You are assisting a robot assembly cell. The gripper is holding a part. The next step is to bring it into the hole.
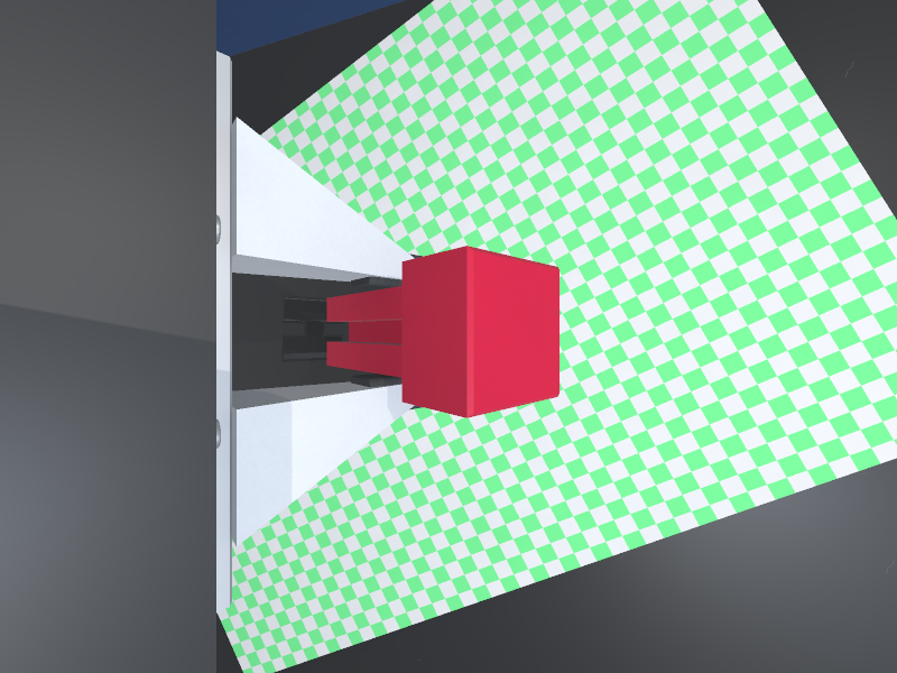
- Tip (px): (356, 331)
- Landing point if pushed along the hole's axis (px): (328, 327)
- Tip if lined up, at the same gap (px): (342, 333)
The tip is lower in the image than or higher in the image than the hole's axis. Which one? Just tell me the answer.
Higher
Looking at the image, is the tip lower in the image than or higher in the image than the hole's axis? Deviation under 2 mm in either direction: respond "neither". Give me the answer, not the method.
neither
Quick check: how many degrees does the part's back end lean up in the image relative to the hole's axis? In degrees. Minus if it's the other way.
4
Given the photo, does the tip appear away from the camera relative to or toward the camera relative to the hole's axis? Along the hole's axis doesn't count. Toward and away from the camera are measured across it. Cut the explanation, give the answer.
Away
